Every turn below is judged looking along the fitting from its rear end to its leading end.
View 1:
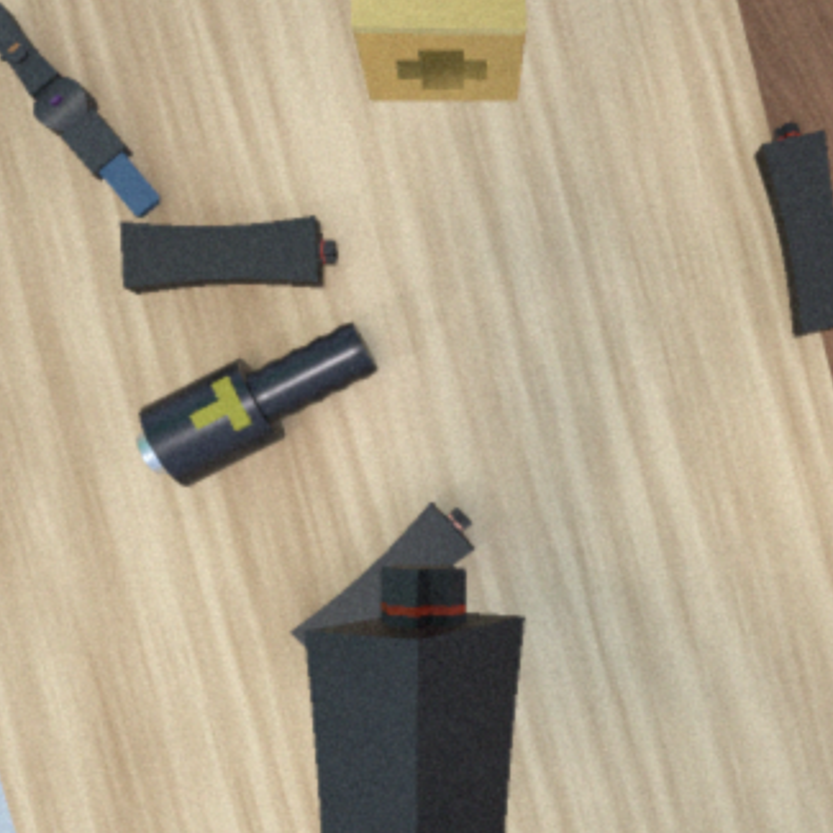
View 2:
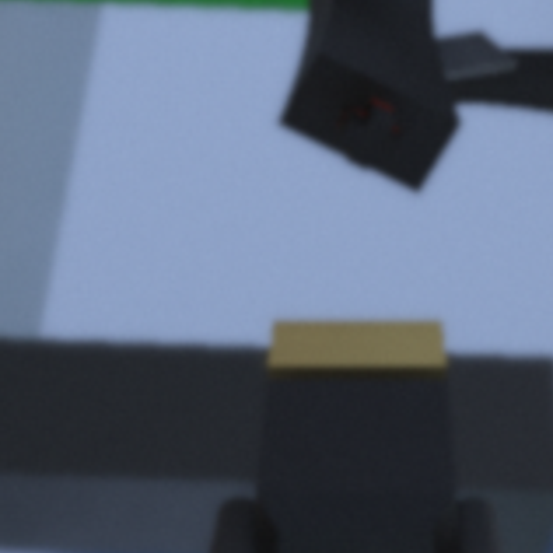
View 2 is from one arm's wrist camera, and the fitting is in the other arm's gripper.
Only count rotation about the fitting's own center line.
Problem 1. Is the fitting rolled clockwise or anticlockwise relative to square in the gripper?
Anticlockwise
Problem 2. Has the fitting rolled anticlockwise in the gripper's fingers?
Yes
